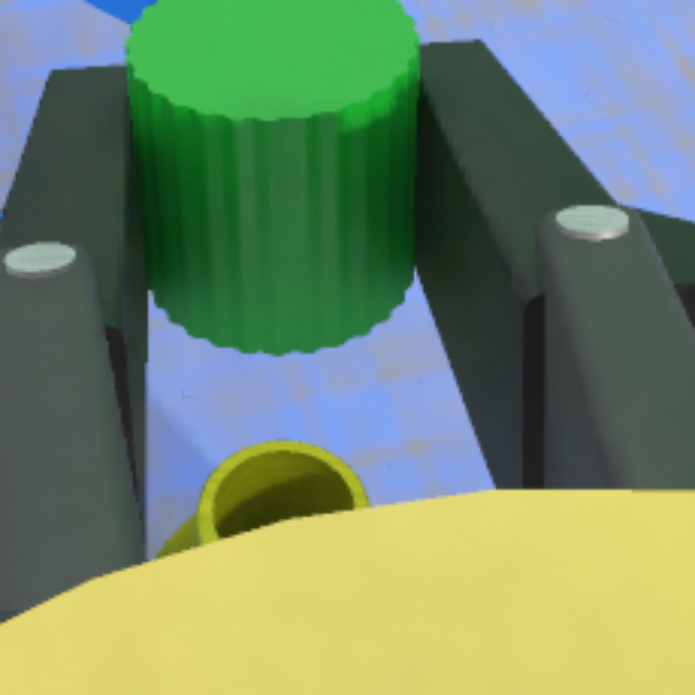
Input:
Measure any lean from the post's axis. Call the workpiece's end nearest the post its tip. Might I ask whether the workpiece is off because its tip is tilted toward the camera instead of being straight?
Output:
Yes

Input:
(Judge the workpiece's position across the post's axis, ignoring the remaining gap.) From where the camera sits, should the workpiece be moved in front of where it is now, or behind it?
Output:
behind

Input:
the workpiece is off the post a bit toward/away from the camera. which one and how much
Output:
toward, 3.2 mm

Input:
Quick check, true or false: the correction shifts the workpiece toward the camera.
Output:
False
